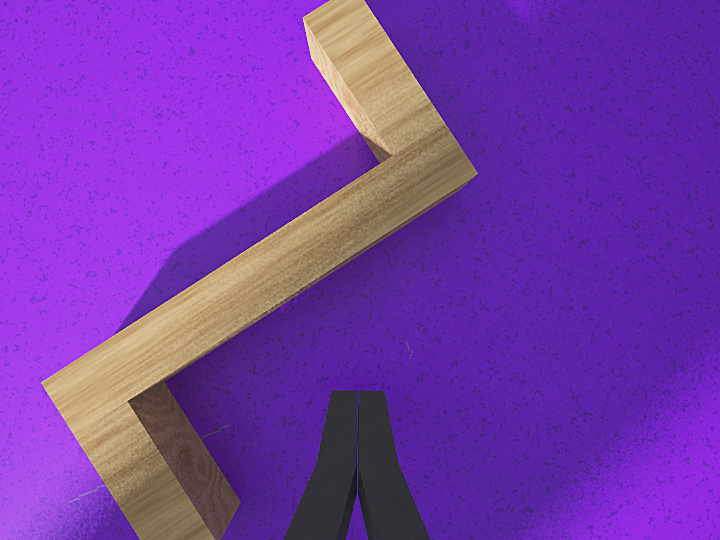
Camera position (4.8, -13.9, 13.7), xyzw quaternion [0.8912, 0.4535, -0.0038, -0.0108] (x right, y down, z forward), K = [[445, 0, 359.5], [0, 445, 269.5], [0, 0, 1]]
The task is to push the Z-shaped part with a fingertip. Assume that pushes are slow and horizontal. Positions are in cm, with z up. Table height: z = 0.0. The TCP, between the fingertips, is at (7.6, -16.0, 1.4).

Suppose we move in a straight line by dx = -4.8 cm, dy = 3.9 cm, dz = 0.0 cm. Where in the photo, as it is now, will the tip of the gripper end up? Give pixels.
(369, 180)

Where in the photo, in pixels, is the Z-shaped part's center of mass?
(269, 277)

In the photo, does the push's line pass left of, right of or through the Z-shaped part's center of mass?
Right of it

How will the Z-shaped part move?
It slides, and turns counterclockwise by about 15° (seen from above).
